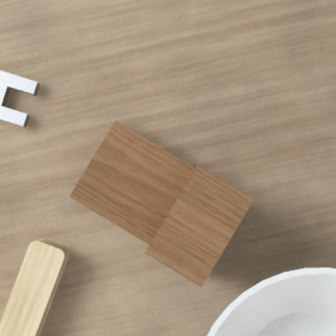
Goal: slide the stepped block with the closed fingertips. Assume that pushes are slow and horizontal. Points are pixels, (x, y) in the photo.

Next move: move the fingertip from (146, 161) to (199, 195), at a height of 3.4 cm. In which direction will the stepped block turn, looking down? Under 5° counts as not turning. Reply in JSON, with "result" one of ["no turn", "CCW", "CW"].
{"result": "CW"}
